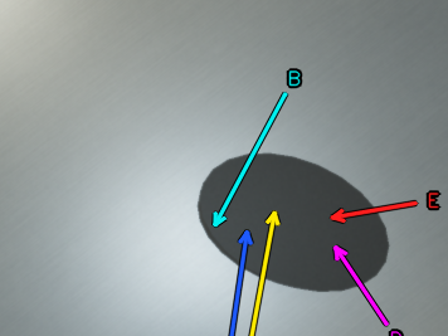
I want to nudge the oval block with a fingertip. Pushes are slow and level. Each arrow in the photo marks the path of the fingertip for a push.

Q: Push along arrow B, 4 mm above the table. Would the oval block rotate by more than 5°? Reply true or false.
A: true
